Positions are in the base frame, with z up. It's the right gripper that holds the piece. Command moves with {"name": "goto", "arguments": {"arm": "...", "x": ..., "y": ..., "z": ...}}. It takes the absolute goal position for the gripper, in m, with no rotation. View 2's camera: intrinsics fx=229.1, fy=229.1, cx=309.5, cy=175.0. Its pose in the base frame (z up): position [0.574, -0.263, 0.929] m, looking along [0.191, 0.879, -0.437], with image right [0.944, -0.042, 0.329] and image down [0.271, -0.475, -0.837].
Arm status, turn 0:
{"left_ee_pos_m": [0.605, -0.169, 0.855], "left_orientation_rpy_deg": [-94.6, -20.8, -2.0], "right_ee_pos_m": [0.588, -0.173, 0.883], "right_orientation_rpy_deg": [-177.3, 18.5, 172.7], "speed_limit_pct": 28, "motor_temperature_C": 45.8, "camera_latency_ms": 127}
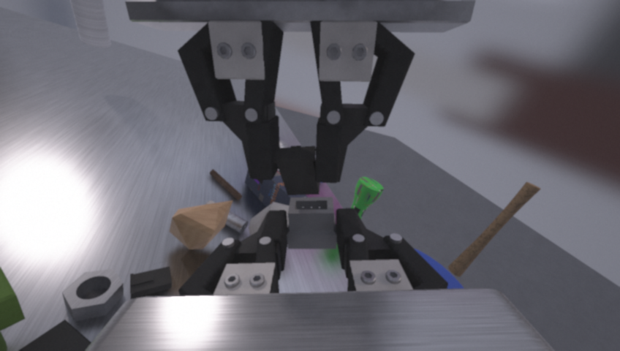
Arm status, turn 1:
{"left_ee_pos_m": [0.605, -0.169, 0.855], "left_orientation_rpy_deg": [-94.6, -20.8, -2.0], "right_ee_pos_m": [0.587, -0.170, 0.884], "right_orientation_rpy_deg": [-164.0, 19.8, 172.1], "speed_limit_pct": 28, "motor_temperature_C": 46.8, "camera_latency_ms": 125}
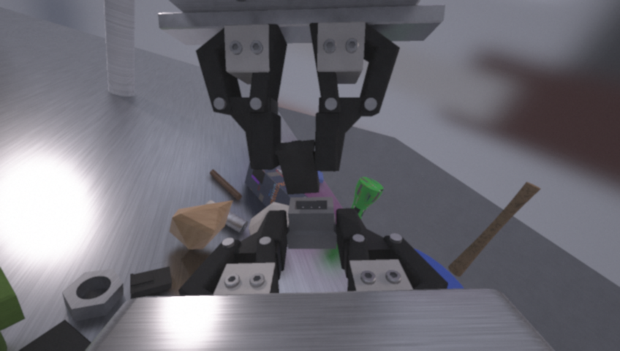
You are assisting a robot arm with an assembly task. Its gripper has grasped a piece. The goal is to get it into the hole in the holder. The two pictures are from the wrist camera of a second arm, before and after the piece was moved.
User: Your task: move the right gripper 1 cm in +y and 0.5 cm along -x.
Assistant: {"name": "goto", "arguments": {"arm": "right", "x": 0.582, "y": -0.160, "z": 0.884}}
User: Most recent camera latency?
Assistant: 125 ms
